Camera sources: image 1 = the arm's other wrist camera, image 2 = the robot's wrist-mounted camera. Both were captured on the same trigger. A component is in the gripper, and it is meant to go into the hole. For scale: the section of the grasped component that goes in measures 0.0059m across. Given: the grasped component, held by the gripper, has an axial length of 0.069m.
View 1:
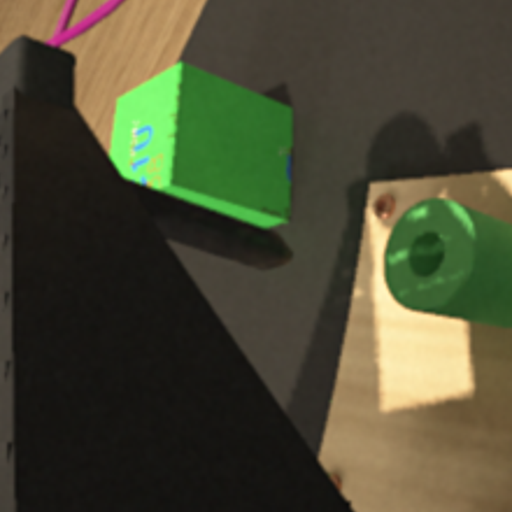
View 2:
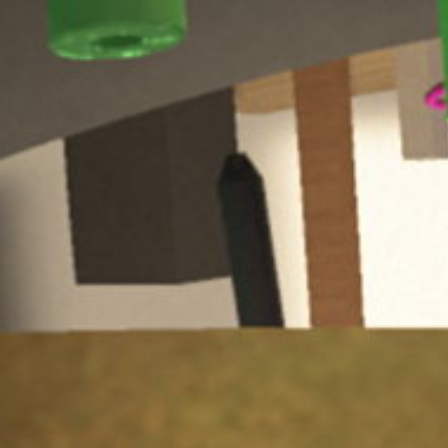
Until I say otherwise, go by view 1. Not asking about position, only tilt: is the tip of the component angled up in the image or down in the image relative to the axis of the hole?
down
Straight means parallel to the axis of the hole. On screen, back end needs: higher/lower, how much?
Lower, 3°
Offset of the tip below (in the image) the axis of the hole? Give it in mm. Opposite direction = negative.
5.6
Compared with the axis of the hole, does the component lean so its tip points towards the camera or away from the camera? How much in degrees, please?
6° towards
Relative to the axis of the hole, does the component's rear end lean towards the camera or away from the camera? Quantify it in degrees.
6° away
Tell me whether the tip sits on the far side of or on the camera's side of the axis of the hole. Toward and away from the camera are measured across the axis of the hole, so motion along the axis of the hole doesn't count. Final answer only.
far side
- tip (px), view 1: (287, 257)
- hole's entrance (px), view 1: (425, 254)
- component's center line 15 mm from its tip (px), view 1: (202, 228)
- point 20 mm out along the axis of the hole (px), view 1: (336, 227)
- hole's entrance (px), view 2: (117, 42)
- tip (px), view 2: (235, 152)
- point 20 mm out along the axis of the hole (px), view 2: (127, 200)
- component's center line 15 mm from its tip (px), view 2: (253, 271)
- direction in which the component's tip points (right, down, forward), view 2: [-0.14, -0.94, -0.31]
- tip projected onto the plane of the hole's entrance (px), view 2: (227, 32)
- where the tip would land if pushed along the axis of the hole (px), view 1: (355, 274)
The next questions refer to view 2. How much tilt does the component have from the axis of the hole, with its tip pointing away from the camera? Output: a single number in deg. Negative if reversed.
-5
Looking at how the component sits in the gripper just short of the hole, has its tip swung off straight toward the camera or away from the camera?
Its tip has swung 5° toward the camera.
